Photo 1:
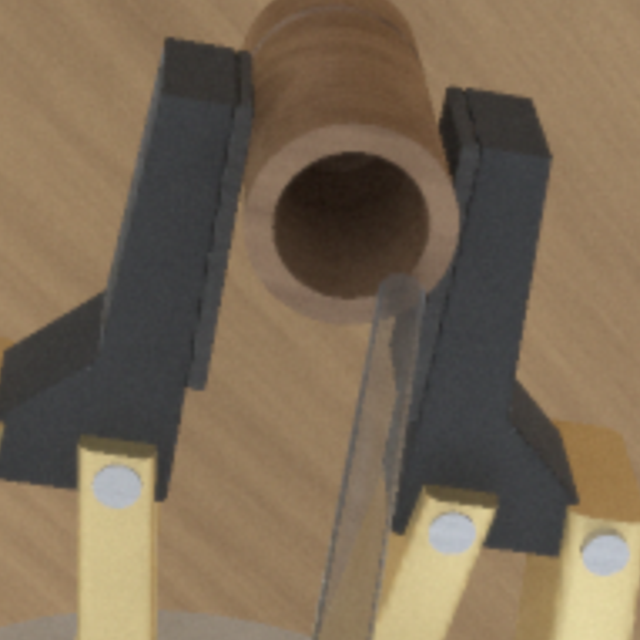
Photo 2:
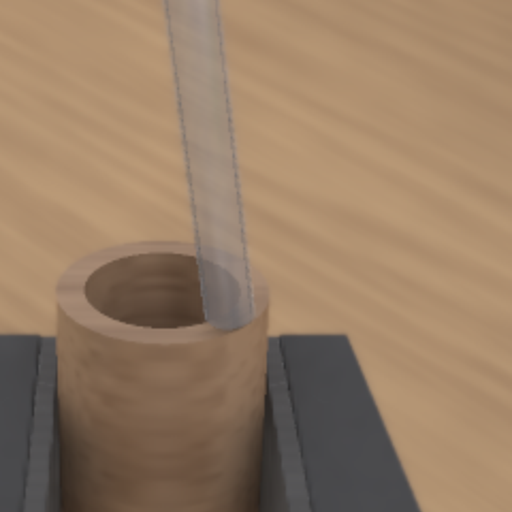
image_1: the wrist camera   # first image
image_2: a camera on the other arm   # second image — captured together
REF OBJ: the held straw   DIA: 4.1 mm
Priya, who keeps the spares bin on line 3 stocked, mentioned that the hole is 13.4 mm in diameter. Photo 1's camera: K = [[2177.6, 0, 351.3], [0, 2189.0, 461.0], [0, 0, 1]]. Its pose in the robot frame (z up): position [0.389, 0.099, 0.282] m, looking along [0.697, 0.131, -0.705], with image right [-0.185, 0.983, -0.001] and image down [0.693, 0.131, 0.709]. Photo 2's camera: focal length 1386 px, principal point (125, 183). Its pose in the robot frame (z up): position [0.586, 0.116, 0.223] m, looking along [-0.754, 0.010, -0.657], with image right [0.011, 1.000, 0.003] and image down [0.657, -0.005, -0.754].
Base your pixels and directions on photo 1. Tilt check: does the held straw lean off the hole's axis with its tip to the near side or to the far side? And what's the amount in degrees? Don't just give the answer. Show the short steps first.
If it were straight, the held straw would be seen about 25° from end-on
It's seen about 28° from end-on
Its rear end leans 28 - 25 = 3° to the far side, so its tip points to the near side
So: near side, 3°

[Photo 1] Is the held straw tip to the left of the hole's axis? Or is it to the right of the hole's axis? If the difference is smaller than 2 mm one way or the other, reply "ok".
right

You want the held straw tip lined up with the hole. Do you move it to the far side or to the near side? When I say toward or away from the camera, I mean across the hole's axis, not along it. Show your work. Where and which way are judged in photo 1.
Photo 1: tip at (401, 295), hole at (351, 226)
Photo 2: tip at (230, 314), hole at (162, 288)
Let g be the gap along the axis, d the offset away from photo 1's camera, and s the offset to the right in photo 1
s ≈ 3.3 mm
In photo 1 it looks 6.3 mm out along the axis: 0.39 g + 0.92 d - 0.02 s = 6.3
In photo 2 it looks -2.0 mm out along the axis: 0.88 g - 0.45 d + 0.17 s = -2.0
Solving: g = 0.5 mm, d = 6.7 mm
So: near side

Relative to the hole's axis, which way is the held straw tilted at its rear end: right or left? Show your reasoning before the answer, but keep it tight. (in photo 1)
Tip at (401, 295)
30 mm back along its center line: (369, 484)
If it were straight, that would be at (431, 463)
The difference has a component of 64.7 px left
At about 13.52 px/mm, that's 64.7 / 13.52 = 4.8 mm
Its rear end leans asin(4.8 / 30) = 9° that way, so its tip points right
So: left
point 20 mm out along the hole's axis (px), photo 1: (365, 327)
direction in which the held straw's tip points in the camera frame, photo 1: [0.10, -0.53, 0.84]
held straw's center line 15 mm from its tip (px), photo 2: (210, 154)
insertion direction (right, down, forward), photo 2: [0.00, 0.91, 0.41]
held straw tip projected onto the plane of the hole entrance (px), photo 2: (229, 319)
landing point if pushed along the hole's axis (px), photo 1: (401, 292)

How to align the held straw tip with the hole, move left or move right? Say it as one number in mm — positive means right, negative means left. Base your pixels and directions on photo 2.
-5.7

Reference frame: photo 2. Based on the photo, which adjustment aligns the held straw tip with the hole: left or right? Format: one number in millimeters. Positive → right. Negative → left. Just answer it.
-5.7

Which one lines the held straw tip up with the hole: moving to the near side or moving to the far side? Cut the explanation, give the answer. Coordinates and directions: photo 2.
far side

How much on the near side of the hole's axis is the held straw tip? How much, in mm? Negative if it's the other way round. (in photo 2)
4.9
